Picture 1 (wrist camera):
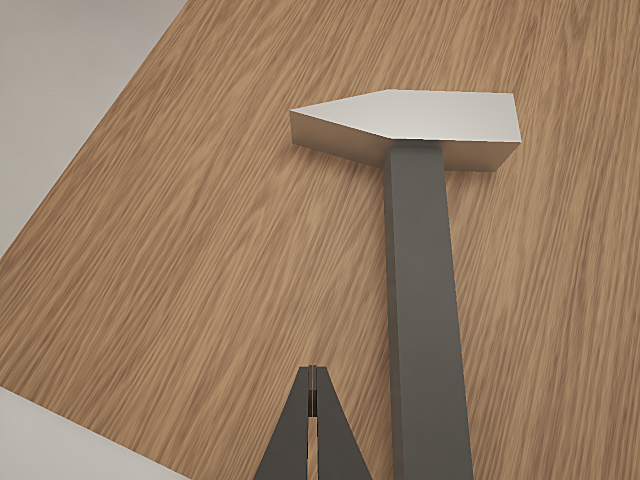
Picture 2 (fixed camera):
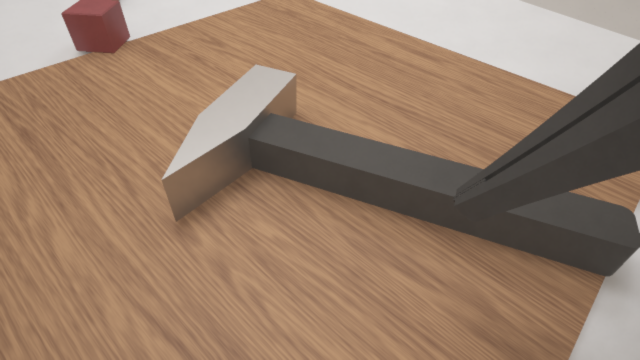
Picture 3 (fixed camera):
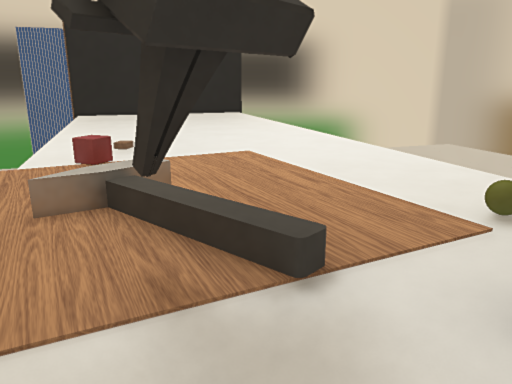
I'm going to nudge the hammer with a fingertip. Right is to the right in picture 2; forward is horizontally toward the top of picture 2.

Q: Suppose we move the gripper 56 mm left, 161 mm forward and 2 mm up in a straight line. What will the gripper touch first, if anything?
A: Nothing
